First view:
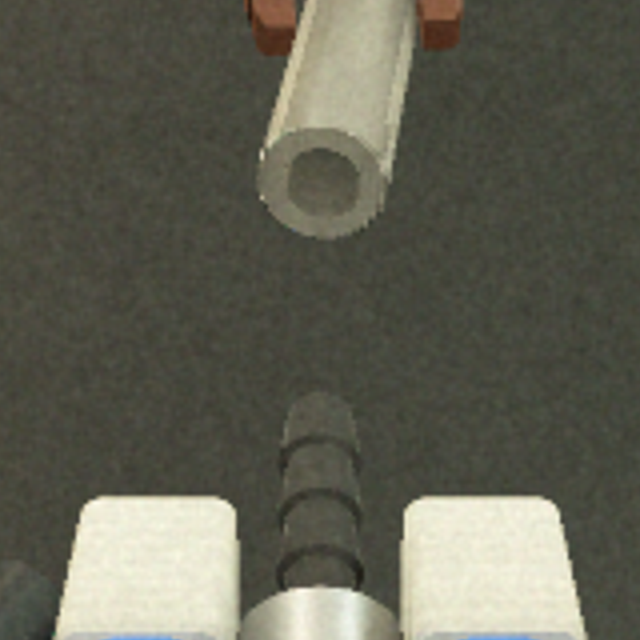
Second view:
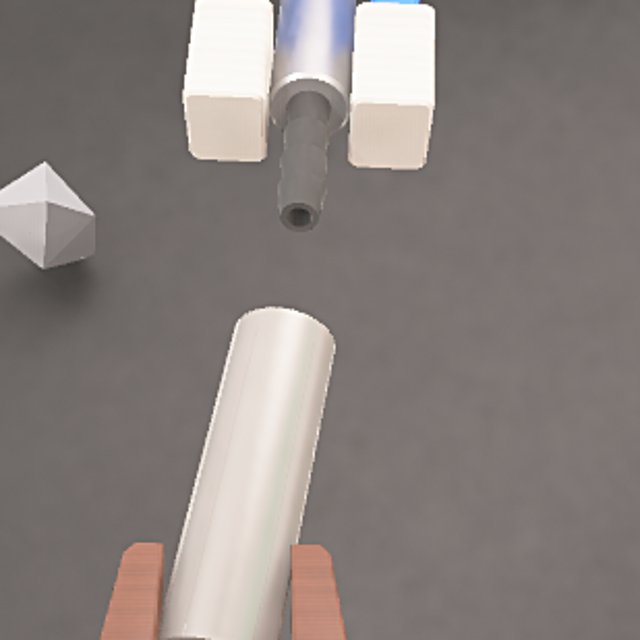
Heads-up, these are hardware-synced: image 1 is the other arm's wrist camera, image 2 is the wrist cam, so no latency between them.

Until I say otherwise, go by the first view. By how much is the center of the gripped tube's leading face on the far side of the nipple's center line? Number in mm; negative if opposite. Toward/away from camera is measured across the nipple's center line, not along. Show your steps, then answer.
The first view: leading end at [321, 183], nipple at [319, 416]
The second view: leading end at [285, 337], nipple at [299, 217]
Let g be the gap along the axis, d the offset away from the first view's camera, and s the offset to the right in the first view
s ≈ 0.2 mm
In the first view it looks 20.4 mm out along the axis: 0.67 g - 0.74 d = 20.4
In the second view it looks 13.6 mm out along the axis: 0.66 g + 0.75 d + 0.04 s = 13.6
Solving: g = 25.6 mm, d = -4.4 mm
Answer: -4.4
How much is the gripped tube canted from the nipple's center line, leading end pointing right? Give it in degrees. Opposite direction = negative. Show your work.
Leading end at [321, 183]
30 mm back along its center line: [355, 40]
If it were straight, that would be at [321, 3]
The difference has a component of 34.1 px right
At about 10.12 px/mm, that's 34.1 / 10.12 = 3.4 mm
Its back end leans asin(3.4 / 30) = 7° that way, so its leading end points left
Answer: -7
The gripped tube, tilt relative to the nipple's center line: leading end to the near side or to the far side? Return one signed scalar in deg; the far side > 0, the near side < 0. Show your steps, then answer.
Leading end at [321, 183]
30 mm back along its center line: [355, 40]
If it were straight, that would be at [321, 3]
The difference has a component of 34.3 px to the far side
At about 8.72 px/mm, that's 34.3 / 8.72 = 3.9 mm
Its back end leans asin(3.9 / 30) = 7° that way, so its leading end points to the near side
Answer: -7
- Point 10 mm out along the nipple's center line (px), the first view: [319, 335]
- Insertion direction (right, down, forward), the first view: [0.00, 0.65, -0.76]
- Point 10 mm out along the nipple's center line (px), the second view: [294, 270]
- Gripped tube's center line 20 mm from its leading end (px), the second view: [250, 492]
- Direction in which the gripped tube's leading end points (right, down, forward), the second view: [0.20, -0.76, 0.61]
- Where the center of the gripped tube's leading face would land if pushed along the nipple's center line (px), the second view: [298, 191]
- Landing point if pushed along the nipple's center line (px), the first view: [321, 374]
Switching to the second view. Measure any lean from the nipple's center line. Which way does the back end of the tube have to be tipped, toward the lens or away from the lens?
Toward the lens
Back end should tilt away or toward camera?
toward
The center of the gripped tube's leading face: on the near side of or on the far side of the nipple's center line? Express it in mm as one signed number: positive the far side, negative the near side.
-4.3
